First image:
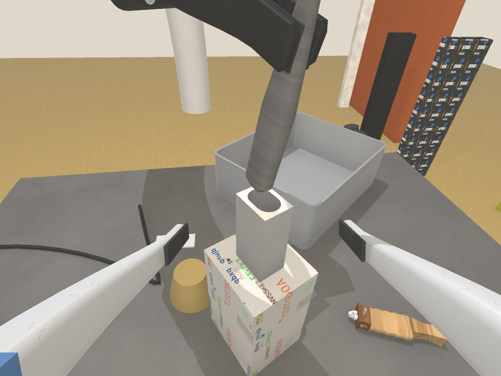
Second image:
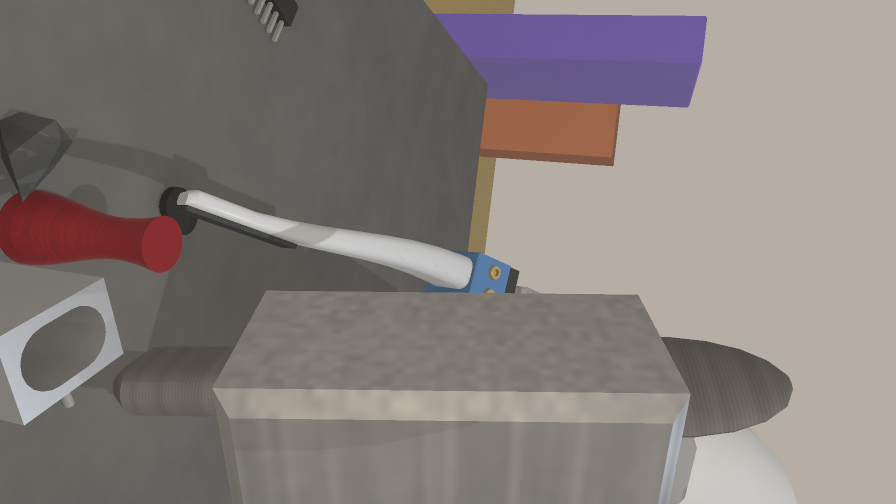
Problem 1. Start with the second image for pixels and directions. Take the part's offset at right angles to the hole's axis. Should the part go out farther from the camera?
No
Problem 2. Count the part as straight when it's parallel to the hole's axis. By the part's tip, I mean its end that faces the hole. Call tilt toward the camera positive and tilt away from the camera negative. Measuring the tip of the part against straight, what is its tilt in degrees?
+3°
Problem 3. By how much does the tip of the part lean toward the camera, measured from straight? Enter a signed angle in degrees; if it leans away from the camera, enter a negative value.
3°
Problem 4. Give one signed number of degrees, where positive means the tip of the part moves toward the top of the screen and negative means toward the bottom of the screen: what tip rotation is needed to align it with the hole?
10
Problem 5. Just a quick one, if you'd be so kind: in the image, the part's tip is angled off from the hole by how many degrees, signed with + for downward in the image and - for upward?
+10°
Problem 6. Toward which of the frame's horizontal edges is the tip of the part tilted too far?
Toward the bottom edge
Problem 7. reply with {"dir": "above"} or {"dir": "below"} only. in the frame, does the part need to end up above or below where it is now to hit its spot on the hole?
{"dir": "above"}
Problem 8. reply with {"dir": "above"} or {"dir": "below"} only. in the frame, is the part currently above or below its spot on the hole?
{"dir": "below"}
